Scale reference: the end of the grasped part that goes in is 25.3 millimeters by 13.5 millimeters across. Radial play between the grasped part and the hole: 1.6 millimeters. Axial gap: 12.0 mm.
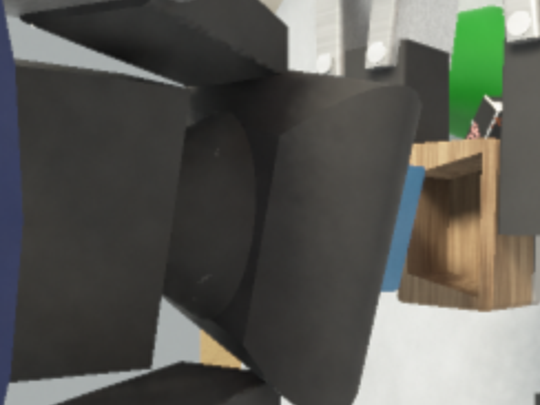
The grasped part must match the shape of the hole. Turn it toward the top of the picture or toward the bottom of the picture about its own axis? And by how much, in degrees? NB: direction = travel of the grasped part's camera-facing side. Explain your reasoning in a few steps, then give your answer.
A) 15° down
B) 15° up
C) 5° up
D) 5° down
Across its tip, its midline runs from x=376, y=276 to x=401, y=163
Matched to the hole, that would run from x=387, y=279 to x=390, y=162
So it's rolled about 15° toward the bottom of the picture
So: B
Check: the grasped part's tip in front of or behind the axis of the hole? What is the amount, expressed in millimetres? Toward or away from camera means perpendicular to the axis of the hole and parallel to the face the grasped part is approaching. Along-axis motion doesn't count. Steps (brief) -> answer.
Tip at x=388, y=221, hole at x=442, y=224
Gap along the axis ≈ 12.0 mm
Pushed straight in, it lands at x=421, y=222
Its miss has a component of 21.3 px away from the viewer
Scale that way ≈ 4.25 px/mm
Offset = 21.3 / 4.25 = 5.0 mm
So: Behind, 5.0 mm
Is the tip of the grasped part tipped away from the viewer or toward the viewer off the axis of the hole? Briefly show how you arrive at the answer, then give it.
If it were straight, the grasped part would be seen about 34° from end-on
It's seen about 45° from end-on
Its rear end leans 45 - 34 = 11° away from the viewer, so its tip points toward the viewer
So: Toward
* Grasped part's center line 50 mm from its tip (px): x=168, y=215
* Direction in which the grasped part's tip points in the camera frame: [0.86, 0.01, 0.51]
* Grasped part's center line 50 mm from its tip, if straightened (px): x=201, y=216
